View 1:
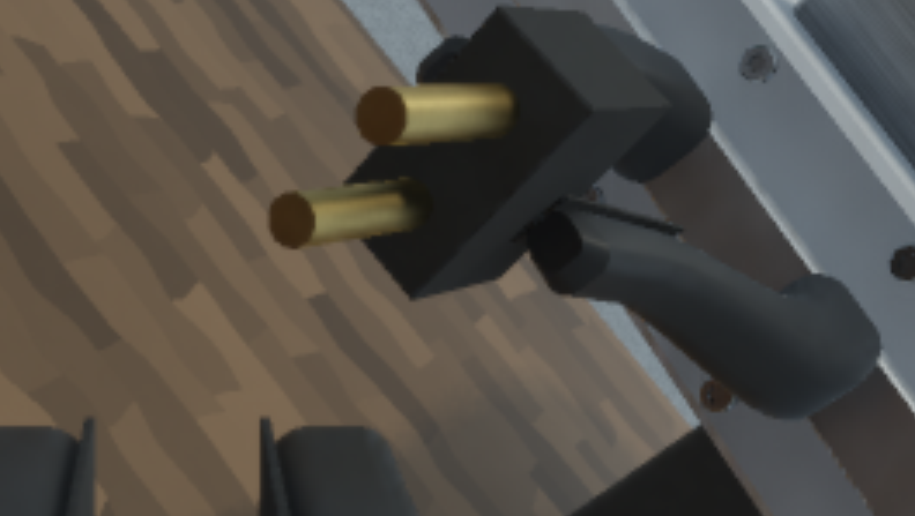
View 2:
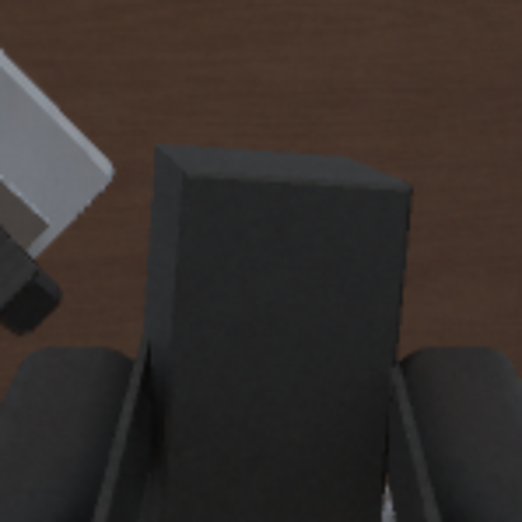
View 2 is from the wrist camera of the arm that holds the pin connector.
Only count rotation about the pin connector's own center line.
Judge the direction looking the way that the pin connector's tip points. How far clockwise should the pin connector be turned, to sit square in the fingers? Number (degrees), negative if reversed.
-5
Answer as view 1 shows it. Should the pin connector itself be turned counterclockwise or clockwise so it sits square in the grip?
Clockwise
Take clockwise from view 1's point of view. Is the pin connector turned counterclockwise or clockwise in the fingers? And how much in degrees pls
Counterclockwise, 5°
